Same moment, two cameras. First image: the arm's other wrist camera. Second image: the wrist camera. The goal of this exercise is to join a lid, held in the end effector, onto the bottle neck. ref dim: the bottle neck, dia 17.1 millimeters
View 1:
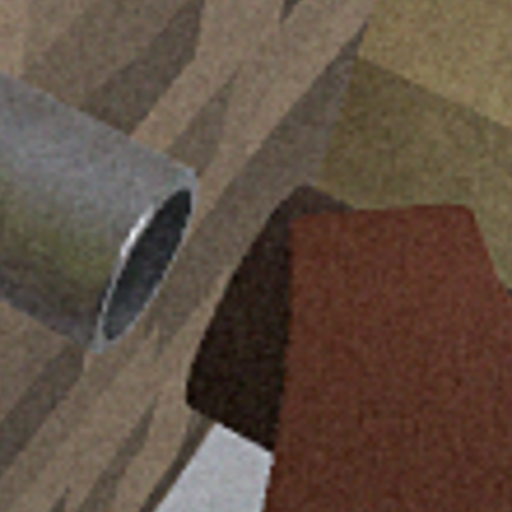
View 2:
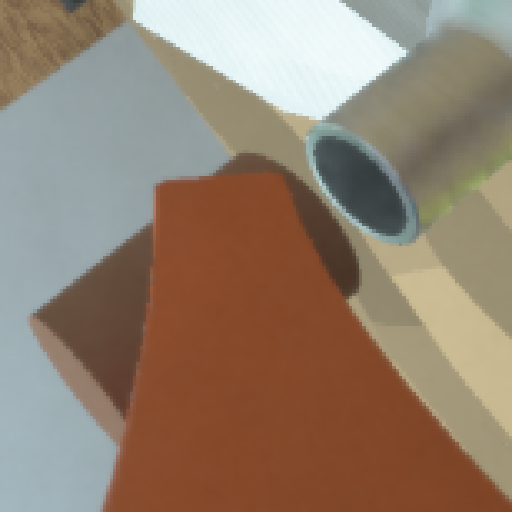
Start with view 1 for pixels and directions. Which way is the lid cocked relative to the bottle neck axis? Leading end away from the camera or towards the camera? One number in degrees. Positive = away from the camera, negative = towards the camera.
0
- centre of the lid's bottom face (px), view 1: (246, 294)
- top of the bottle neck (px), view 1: (148, 263)
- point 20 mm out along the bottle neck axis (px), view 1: (366, 381)
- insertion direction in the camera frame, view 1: [-0.85, -0.46, 0.25]
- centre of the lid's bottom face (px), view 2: (294, 223)
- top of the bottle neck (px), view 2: (358, 186)
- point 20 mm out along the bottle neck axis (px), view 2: (227, 293)
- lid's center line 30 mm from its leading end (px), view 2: (89, 389)
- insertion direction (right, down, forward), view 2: [0.78, -0.58, 0.22]
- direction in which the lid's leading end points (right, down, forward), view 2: [0.78, -0.58, 0.22]
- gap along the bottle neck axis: 8.4 mm
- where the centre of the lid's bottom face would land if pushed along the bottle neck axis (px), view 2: (348, 180)
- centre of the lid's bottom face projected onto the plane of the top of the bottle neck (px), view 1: (157, 246)
